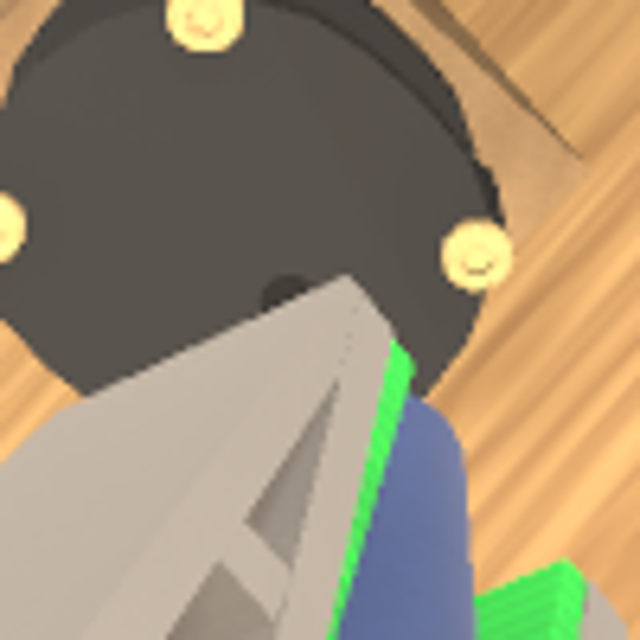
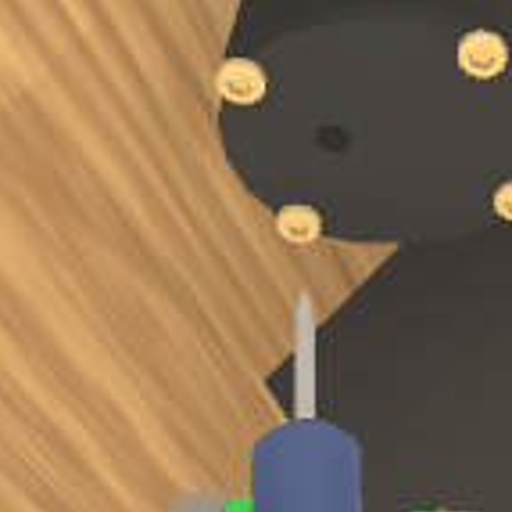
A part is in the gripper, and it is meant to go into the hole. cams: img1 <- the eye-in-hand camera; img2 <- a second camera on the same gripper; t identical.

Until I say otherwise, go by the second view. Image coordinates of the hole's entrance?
[332, 138]
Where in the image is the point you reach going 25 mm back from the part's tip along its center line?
[305, 489]
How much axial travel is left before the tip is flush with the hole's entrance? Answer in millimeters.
18.0 mm
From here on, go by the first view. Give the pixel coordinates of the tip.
[379, 367]
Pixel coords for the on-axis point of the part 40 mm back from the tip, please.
[369, 607]
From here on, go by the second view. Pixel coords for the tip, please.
[304, 291]
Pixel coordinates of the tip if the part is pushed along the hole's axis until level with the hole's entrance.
[326, 180]
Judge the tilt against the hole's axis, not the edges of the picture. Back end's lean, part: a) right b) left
a
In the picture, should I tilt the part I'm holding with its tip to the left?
No
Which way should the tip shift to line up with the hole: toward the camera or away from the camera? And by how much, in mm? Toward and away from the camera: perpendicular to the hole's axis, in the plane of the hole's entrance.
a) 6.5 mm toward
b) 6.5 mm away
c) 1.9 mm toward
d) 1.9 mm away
a
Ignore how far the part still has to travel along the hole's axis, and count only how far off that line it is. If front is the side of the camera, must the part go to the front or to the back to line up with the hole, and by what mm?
To the front, 6.5 mm.
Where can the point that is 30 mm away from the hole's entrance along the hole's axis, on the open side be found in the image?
[293, 336]
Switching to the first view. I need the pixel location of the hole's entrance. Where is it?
[289, 300]
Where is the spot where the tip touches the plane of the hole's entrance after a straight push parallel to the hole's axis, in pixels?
[372, 263]
